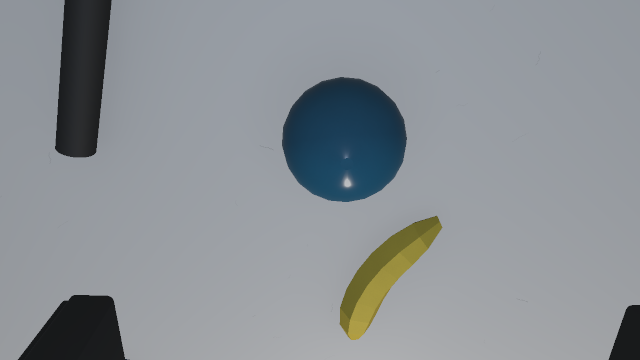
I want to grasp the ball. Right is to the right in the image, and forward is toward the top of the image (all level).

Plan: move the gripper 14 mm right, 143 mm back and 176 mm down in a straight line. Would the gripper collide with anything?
No.
